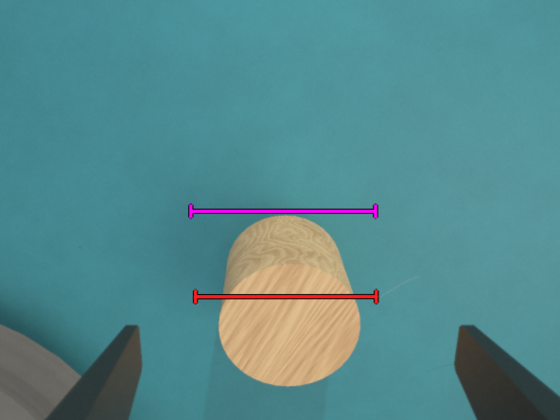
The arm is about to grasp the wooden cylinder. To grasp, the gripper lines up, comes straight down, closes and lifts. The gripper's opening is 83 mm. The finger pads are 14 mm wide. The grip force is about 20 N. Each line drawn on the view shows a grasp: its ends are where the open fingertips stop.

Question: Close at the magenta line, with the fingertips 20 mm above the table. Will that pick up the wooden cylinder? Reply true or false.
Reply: false
